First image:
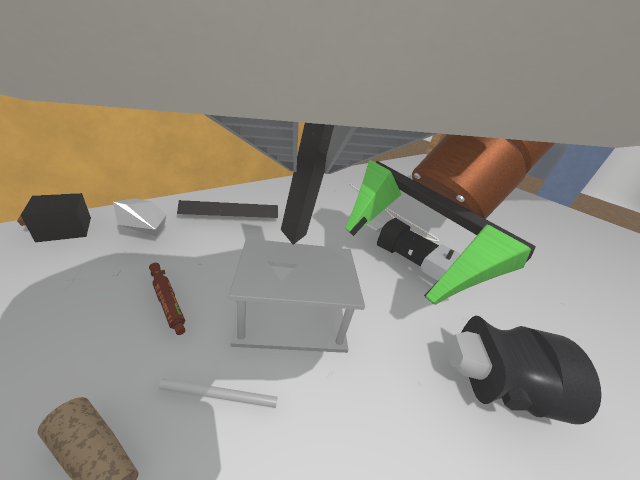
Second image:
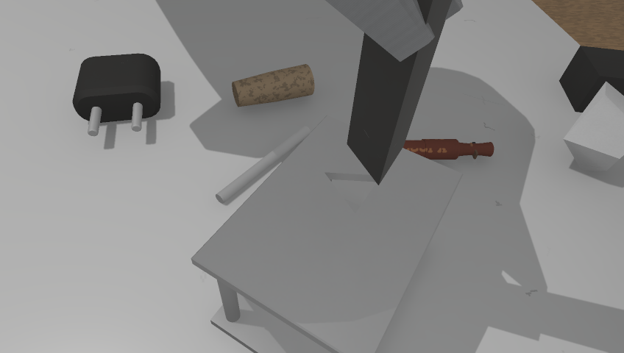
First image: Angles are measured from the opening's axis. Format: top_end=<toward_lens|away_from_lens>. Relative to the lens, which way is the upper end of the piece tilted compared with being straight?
top_end=away_from_lens
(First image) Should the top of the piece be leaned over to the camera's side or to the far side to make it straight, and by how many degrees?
To the camera's side, 2 degrees.
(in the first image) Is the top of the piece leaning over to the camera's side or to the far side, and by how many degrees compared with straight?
To the far side, 2 degrees.
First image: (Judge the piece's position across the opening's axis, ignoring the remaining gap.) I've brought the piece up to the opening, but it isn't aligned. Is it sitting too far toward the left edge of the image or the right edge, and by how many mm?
The right edge, 4.2 mm
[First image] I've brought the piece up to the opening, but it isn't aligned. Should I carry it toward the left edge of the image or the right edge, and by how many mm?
The left edge, 4.2 mm
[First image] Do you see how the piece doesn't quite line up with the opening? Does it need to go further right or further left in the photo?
It needs to go further left.
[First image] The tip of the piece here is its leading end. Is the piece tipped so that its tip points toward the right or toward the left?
Its tip points toward the left.
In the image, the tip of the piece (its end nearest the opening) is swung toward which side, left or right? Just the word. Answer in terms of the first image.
left
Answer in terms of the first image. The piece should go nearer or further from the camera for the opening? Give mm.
Nearer, 6.3 mm.
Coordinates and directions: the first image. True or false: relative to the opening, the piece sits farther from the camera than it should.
True
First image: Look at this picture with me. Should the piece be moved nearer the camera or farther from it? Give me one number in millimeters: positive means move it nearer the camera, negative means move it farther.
+6.3 mm
